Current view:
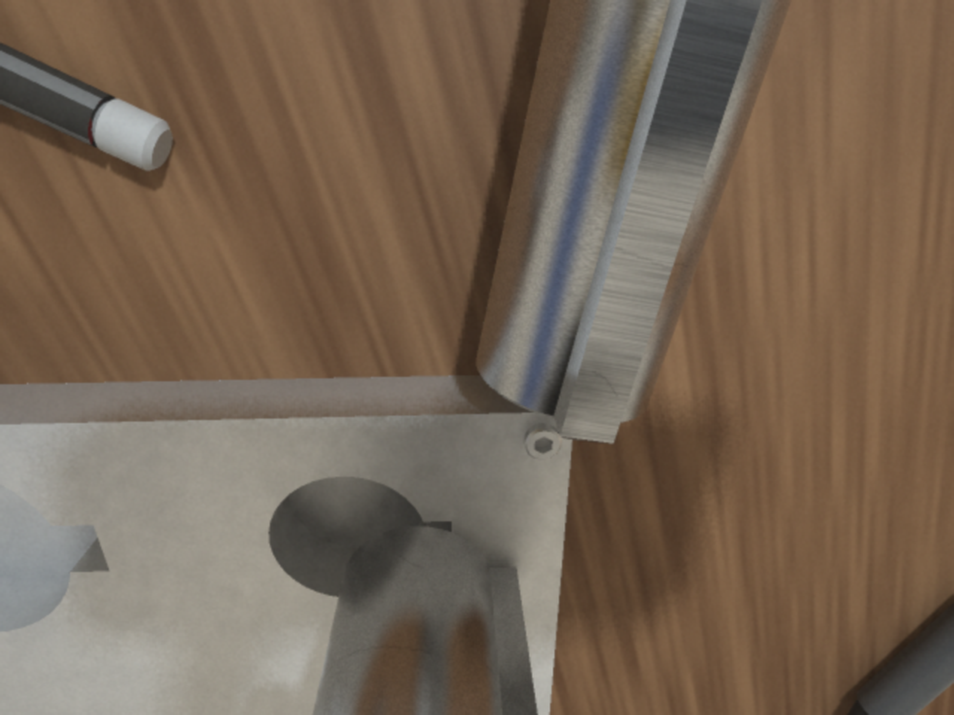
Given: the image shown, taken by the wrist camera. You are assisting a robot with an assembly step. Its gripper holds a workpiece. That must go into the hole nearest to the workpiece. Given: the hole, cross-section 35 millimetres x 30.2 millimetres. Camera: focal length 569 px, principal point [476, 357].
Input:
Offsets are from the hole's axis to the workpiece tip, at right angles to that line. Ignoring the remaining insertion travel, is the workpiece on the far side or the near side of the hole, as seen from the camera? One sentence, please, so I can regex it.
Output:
It is on the far side.

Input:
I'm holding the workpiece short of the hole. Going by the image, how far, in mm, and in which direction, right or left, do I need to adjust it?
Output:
14.6 mm, left

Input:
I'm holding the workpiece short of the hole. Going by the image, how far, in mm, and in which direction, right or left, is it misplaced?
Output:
14.6 mm, right
